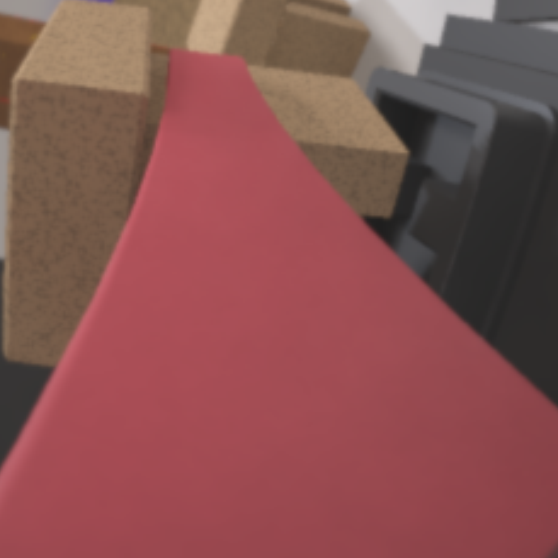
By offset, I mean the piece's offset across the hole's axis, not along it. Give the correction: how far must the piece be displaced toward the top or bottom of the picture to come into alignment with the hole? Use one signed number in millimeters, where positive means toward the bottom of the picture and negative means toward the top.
-2.1 mm
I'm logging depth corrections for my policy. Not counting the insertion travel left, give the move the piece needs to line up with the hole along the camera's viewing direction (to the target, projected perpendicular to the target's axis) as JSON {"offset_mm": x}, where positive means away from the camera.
{"offset_mm": 6.6}
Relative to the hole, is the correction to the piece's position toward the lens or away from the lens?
Away from the lens
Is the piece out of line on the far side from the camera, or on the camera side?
On the camera side, 6.6 mm.
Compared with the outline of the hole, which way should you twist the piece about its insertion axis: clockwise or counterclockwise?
Twist it counterclockwise.
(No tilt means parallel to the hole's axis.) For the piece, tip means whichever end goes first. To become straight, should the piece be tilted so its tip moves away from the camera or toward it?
It should be tilted so its tip moves away from the camera.
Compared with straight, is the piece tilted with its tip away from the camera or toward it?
It's tilted with its tip toward the camera.
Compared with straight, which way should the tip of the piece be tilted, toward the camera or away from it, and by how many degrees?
Away from the camera, 11°
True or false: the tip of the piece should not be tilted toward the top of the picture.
True
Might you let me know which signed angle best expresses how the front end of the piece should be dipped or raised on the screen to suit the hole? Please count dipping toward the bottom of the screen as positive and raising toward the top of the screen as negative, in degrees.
+3°
